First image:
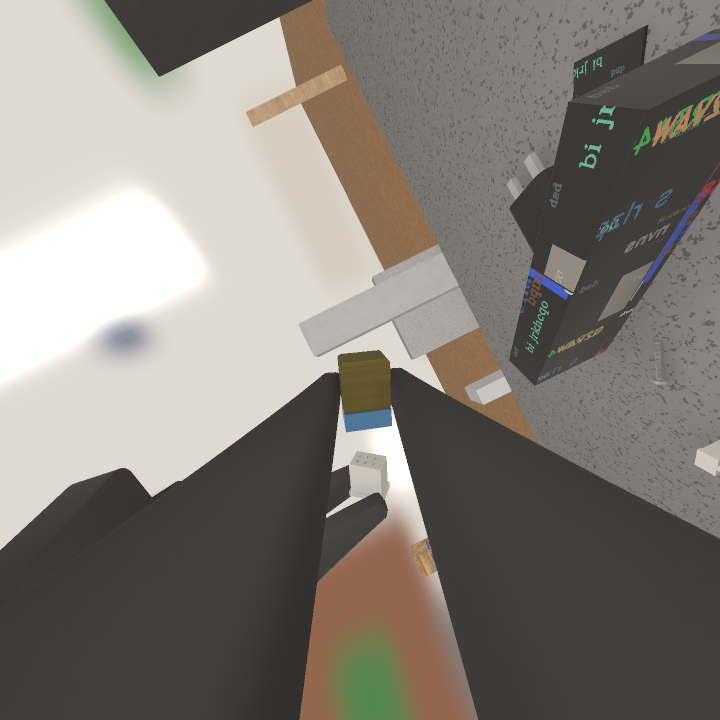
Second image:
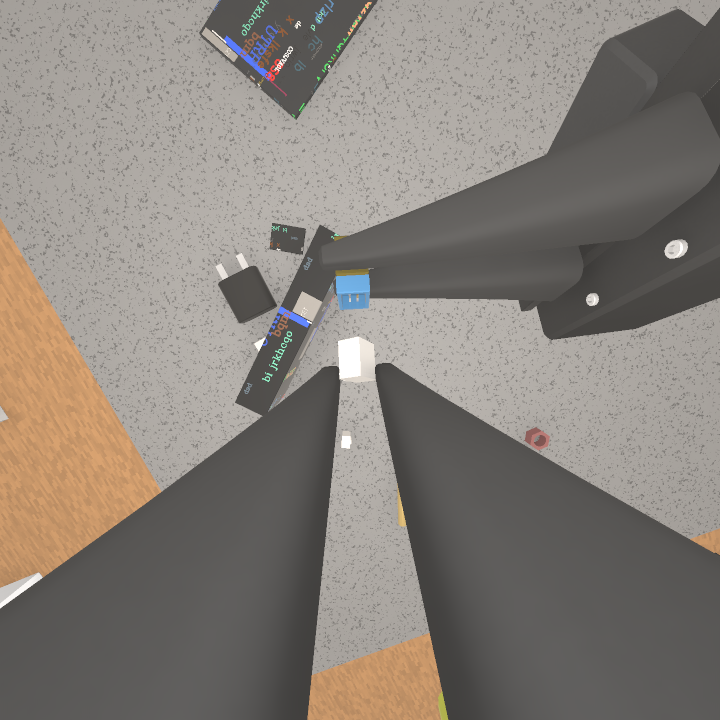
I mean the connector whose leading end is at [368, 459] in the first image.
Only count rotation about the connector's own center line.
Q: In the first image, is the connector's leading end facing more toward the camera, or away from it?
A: toward
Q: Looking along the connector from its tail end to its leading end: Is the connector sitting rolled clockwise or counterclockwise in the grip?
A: counterclockwise
